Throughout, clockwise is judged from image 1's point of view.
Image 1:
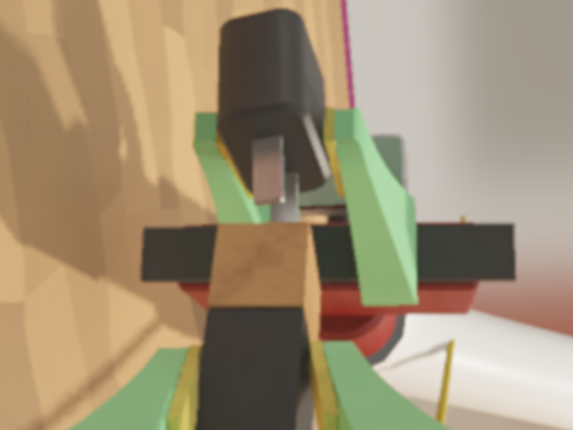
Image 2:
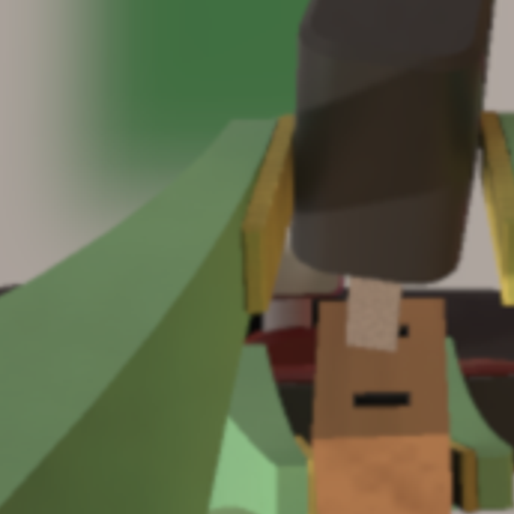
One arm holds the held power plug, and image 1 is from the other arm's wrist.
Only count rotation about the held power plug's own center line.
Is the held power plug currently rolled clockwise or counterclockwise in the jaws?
Counterclockwise
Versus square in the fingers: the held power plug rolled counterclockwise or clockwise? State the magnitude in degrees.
Counterclockwise, 9 degrees
